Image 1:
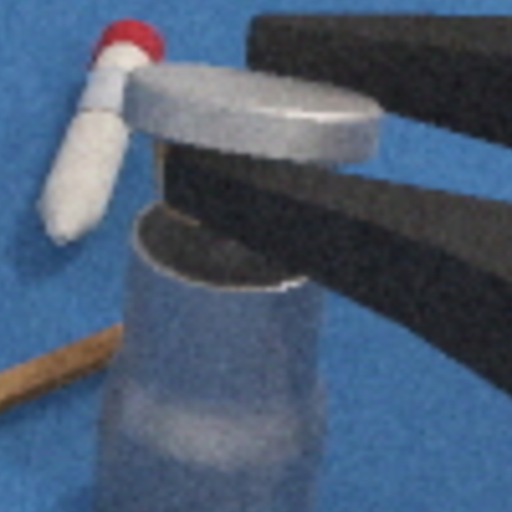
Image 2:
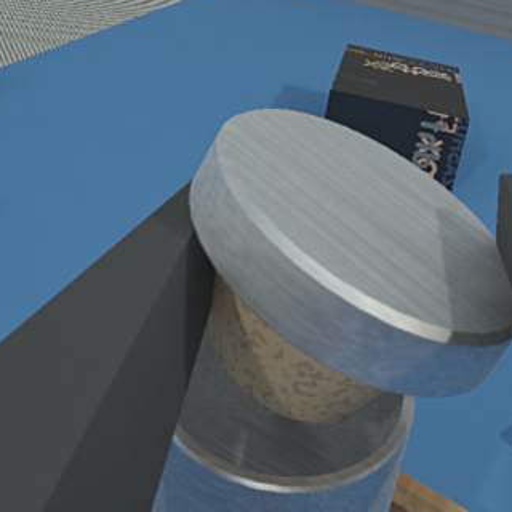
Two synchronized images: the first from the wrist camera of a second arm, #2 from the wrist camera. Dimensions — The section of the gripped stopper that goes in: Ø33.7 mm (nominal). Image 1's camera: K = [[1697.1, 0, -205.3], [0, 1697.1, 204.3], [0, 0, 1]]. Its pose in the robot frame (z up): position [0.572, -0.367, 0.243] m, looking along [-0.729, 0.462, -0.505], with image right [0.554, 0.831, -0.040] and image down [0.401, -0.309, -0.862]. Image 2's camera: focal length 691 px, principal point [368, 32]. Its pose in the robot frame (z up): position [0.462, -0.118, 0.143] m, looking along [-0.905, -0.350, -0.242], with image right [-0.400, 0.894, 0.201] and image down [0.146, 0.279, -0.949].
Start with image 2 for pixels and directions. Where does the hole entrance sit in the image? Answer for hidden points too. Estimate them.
[286, 371]
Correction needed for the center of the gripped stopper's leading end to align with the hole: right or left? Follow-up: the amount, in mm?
0.2 mm right
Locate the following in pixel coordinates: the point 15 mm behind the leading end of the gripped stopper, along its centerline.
[341, 262]
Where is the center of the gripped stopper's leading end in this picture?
[290, 345]
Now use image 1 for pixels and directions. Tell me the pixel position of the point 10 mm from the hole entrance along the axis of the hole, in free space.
[235, 190]
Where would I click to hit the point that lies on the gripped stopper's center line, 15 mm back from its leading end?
[244, 140]
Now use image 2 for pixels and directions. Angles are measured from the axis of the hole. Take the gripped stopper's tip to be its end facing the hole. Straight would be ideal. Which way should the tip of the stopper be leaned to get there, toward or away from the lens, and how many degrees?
Away from the lens, 2°
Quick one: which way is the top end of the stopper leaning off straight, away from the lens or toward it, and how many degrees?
Away from the lens, 2°
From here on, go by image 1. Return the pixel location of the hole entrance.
[230, 235]
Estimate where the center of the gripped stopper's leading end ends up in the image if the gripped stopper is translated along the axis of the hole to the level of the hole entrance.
[228, 235]
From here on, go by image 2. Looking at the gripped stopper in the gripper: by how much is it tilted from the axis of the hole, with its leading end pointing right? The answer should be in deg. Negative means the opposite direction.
-18
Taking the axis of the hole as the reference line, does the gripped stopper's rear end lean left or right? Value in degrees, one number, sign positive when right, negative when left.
18
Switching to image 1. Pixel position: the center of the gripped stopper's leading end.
[230, 217]
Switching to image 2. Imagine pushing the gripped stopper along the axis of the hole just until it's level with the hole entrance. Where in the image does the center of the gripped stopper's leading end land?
[285, 369]
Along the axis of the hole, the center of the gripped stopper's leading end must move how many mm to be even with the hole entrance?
4.2 mm
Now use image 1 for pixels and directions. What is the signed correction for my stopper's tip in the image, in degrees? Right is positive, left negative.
4°
